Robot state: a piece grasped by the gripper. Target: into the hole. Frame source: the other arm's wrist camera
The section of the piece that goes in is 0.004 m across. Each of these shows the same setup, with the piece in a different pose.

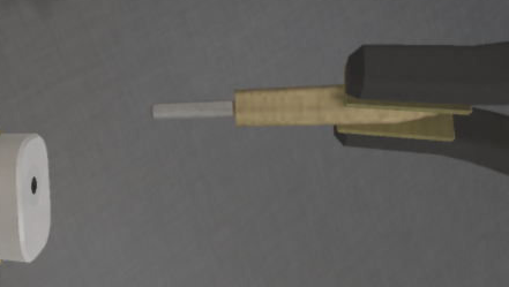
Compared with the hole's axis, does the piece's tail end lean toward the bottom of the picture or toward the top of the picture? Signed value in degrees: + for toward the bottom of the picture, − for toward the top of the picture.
-1
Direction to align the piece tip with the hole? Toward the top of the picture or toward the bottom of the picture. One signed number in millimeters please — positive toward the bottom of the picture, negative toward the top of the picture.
17.8
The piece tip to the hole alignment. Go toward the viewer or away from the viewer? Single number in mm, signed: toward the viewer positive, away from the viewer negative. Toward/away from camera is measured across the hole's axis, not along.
10.2
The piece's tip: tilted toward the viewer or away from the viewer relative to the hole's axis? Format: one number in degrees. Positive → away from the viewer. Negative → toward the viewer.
2
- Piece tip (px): (151, 111)
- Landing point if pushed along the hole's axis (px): (46, 112)

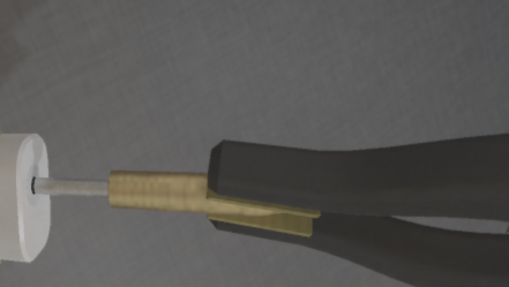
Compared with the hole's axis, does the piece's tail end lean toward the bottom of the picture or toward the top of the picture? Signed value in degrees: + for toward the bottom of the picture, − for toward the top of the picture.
0
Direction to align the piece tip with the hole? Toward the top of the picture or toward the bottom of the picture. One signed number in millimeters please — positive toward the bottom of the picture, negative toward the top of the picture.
0.0
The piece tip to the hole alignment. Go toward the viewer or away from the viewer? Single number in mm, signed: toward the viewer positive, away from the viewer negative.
0.0
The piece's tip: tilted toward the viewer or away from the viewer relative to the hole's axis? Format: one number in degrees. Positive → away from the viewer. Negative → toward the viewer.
0
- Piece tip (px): (34, 185)
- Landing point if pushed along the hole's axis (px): (33, 185)

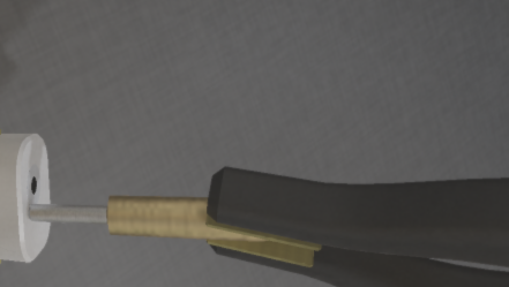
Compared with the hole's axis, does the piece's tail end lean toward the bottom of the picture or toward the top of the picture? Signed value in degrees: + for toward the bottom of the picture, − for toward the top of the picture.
-2
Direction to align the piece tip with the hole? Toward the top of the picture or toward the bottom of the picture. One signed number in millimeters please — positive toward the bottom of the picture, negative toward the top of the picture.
-6.2
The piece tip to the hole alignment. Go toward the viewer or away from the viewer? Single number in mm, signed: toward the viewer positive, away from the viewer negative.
-2.7
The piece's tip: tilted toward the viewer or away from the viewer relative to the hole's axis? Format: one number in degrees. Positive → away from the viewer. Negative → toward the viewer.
-2
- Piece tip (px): (30, 212)
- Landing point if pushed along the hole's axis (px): (29, 212)

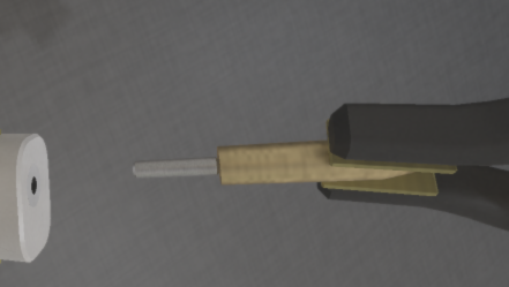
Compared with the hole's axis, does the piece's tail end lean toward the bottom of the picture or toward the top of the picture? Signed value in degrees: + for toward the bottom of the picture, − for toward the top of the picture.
-4
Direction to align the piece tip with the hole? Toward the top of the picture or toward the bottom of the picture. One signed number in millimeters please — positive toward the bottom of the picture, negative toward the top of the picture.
4.4
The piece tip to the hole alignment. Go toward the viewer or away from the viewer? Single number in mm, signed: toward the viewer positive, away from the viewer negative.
4.8
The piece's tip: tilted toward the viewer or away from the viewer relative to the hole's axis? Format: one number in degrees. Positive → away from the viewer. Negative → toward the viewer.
-2
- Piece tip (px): (133, 169)
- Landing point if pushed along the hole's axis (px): (40, 167)
